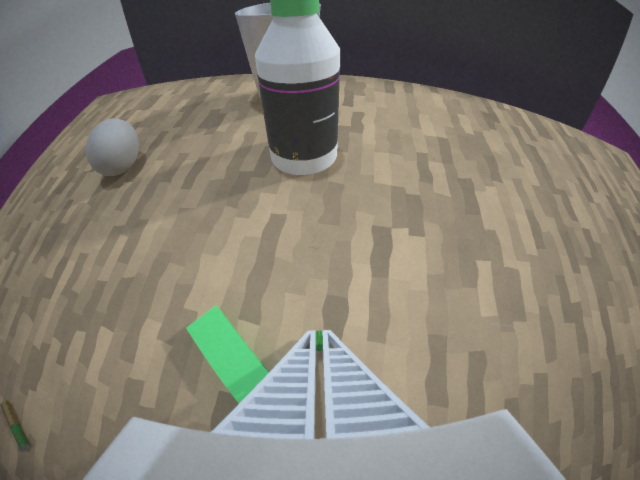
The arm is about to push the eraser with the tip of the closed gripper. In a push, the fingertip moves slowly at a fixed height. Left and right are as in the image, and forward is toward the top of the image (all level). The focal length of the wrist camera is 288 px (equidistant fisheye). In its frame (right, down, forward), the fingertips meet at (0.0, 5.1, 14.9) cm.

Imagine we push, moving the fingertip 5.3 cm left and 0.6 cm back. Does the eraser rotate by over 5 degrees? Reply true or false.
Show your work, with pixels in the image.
The push goes from (319, 334) to (223, 341).
In the image, it goes mostly left.
The center of mass is at (231, 357).
The push's line passes above the center of mass.
Pushing left, above the center of mass, turns it counterclockwise.
Answer: true

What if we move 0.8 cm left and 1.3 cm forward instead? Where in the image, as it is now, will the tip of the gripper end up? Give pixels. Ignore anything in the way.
(305, 311)

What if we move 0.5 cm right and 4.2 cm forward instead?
(327, 266)
